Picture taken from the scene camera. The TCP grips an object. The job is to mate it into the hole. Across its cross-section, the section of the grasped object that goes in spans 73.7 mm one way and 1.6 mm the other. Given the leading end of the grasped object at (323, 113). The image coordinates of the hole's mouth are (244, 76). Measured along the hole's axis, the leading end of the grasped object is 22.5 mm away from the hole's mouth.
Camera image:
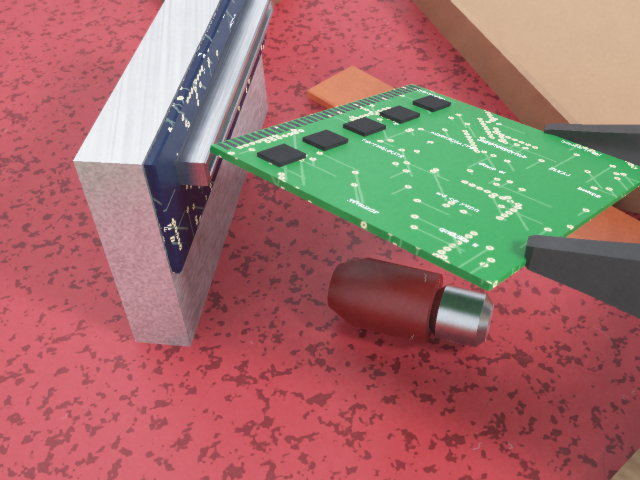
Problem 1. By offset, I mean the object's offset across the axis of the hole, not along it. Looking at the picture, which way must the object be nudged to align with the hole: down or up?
Up
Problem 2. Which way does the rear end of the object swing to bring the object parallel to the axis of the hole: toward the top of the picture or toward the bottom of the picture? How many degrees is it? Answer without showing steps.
Up, 15 degrees
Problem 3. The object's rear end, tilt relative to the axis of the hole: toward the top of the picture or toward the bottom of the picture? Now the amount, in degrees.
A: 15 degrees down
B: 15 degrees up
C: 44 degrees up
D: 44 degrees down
A
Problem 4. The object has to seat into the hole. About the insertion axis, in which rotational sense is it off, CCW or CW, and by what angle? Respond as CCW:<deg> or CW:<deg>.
CW:18
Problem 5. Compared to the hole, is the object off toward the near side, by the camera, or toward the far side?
Toward the near side, 11 mm.
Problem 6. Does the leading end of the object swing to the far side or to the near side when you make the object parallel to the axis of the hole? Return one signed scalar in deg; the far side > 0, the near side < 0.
-29
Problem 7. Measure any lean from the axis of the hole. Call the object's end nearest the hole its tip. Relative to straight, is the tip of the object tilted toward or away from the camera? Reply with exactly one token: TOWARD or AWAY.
AWAY
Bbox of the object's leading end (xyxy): [214, 84, 408, 150]
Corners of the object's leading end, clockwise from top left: (215, 143), (408, 84), (407, 90), (214, 150)
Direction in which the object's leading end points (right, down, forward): [-0.75, -0.40, 0.53]
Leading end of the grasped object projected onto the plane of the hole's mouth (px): (233, 109)
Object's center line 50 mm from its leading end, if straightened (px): (535, 122)
